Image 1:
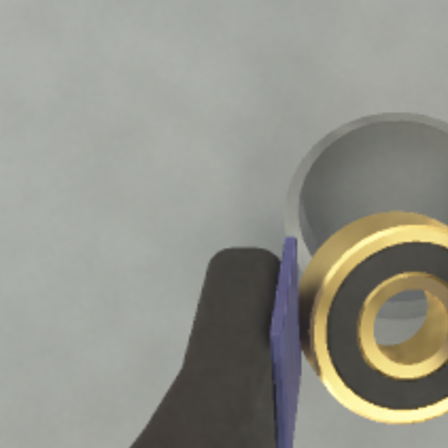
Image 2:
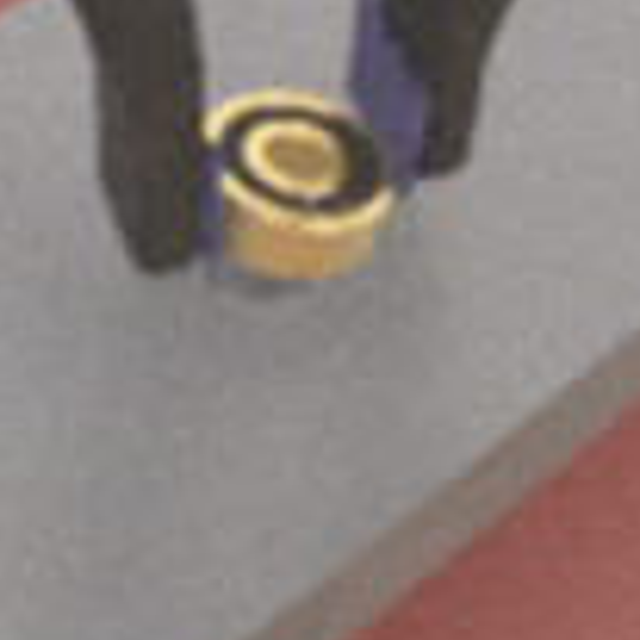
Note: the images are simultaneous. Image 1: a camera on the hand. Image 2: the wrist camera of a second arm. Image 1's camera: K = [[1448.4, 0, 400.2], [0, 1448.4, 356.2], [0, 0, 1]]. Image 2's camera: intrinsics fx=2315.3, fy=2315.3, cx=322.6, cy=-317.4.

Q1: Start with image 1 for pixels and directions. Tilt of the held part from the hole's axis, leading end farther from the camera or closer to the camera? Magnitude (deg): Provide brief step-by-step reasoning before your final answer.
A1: Leading end at (391, 308)
10 mm back along its center line: (428, 343)
If it were straight, that would be at (390, 371)
The difference has a component of 24.4 px closer to the camera
At about 11.52 px/mm, that's 24.4 / 11.52 = 2.1 mm
Its tail end leans asin(2.1 / 10) = 12° that way, so its leading end points farther from the camera
Final answer: 12 deg farther
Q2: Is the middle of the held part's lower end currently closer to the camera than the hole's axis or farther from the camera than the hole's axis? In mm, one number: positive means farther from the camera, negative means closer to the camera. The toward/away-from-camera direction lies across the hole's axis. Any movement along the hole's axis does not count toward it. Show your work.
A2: Image 1: leading end at (391, 308), hole at (397, 219)
Image 2: leading end at (282, 207), hole at (262, 200)
Let g be the gap along the axis, d the offset away from image 1's camera, and s the offset to the right in image 1
s ≈ -0.4 mm
In image 1 it looks 7.2 mm out along the axis: 0.42 g + 0.91 d = 7.2
In image 2 it looks -0.5 mm out along the axis: 0.51 g - 0.78 d + 0.37 s = -0.5
Solving: g = 6.7 mm, d = 4.8 mm
Final answer: +4.8
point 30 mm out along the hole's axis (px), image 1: (396, 411)
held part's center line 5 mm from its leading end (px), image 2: (295, 162)
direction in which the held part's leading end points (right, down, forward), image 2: [-0.23, 0.85, 0.47]
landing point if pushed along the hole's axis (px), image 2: (278, 248)
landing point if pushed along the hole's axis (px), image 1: (392, 271)
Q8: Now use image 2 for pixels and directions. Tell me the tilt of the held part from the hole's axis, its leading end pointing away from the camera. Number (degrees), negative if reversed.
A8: -18
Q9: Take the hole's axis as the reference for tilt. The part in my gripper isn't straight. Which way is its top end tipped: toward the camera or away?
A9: Away from the camera.
